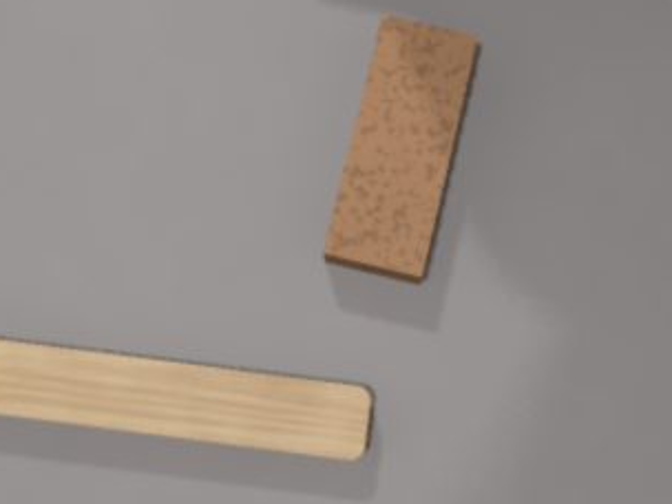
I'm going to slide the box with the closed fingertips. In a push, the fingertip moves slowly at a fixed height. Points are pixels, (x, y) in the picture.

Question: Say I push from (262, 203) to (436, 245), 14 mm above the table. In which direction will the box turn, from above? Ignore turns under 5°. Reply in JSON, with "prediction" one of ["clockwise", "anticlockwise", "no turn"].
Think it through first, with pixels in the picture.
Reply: In the picture, it goes mostly right.
The center of mass is at (401, 150).
The push's line passes below the center of mass.
Pushing right, below the center of mass, turns it counterclockwise.
Answer: {"prediction": "anticlockwise"}
